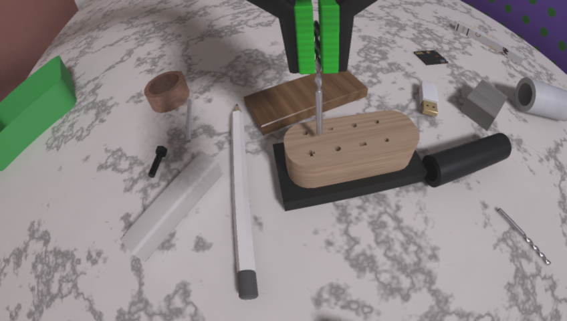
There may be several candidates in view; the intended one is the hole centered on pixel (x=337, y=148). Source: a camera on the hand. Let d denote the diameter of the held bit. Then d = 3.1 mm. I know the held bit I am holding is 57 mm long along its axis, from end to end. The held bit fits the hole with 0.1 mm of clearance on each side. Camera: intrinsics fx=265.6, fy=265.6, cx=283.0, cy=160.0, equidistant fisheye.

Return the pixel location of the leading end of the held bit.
[319, 134]

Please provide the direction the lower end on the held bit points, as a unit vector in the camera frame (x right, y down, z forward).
[0.10, 0.70, 0.71]

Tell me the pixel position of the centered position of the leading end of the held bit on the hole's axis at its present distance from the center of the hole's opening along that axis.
[338, 141]

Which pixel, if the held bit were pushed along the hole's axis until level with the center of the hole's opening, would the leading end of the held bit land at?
[319, 140]

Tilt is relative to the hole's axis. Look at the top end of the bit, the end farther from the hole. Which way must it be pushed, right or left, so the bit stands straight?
Right

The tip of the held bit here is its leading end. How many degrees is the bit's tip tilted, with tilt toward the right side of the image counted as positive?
3°

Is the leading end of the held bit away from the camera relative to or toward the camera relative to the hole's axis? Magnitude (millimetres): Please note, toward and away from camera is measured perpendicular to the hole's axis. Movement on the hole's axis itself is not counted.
away, 3.9 mm

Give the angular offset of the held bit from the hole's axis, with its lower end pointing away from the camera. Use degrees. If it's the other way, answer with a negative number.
-7
